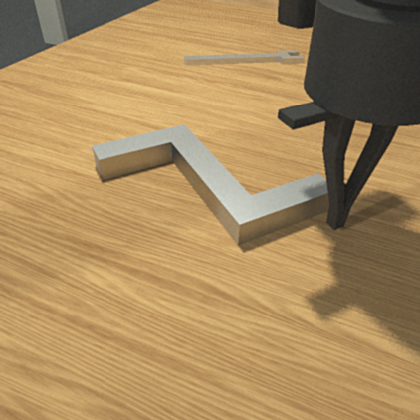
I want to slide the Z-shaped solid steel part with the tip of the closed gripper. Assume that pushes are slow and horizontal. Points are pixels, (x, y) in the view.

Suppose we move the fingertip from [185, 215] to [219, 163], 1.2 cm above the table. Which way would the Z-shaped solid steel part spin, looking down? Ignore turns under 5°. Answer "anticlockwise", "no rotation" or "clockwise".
anticlockwise
